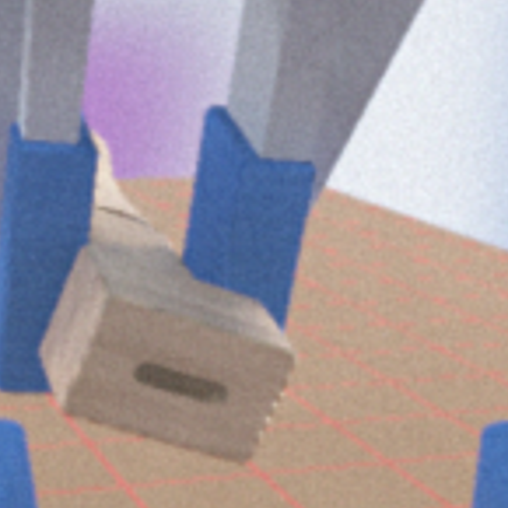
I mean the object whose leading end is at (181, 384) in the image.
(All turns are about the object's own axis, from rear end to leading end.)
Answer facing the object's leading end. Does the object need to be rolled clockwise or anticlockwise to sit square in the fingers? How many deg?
anticlockwise, 16°
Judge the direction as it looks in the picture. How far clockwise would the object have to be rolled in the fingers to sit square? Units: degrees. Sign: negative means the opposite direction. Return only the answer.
-16
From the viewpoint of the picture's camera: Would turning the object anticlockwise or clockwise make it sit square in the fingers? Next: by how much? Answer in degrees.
anticlockwise, 16°
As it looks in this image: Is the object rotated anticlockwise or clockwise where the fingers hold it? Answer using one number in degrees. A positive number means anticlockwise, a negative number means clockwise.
-16
